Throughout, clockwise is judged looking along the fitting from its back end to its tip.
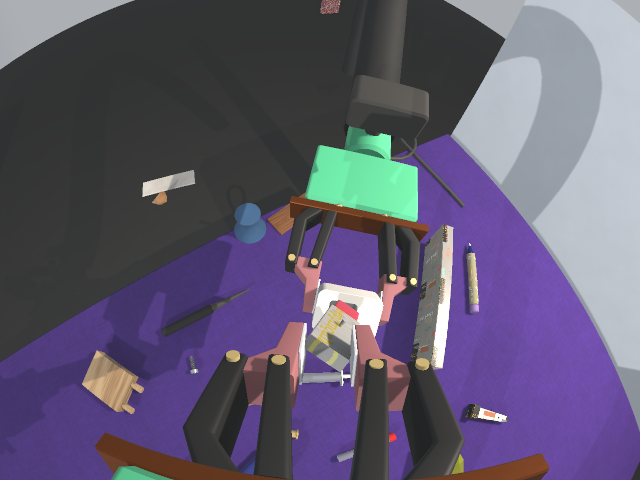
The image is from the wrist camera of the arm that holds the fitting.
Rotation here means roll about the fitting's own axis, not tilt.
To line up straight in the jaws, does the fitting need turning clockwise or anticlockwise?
anticlockwise
